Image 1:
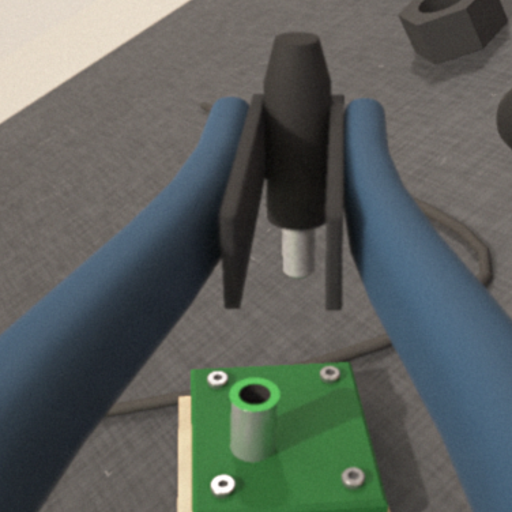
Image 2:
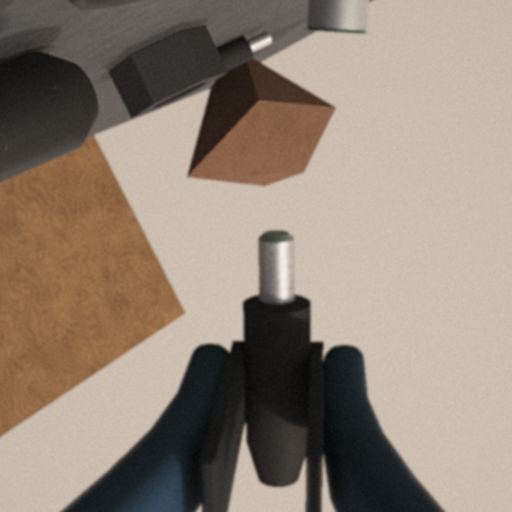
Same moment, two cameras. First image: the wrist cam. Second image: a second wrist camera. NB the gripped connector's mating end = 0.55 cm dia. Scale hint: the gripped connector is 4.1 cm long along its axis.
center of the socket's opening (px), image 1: [254, 394]
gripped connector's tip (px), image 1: [299, 272]
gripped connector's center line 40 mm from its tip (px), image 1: [297, 47]
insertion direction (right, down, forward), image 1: [-0.06, 0.93, 0.37]
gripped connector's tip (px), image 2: [276, 232]
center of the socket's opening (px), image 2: [336, 31]
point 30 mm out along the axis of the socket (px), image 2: [323, 237]
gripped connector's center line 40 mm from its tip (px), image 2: [278, 469]
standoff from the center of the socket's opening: 29 mm
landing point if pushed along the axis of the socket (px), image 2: [285, 28]
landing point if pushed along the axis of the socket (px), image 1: [292, 409]

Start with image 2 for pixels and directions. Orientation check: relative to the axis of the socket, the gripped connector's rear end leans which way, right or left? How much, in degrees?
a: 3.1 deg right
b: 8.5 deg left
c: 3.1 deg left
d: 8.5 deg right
a

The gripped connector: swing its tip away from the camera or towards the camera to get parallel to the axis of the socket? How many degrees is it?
away, 0.6 deg

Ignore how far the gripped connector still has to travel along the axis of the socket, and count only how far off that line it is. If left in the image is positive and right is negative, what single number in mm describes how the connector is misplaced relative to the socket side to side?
+7 mm

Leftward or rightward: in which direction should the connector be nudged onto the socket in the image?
Rightward

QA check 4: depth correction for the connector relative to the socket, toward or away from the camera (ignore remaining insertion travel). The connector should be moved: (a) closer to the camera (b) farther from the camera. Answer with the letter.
b

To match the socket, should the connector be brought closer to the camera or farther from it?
Farther
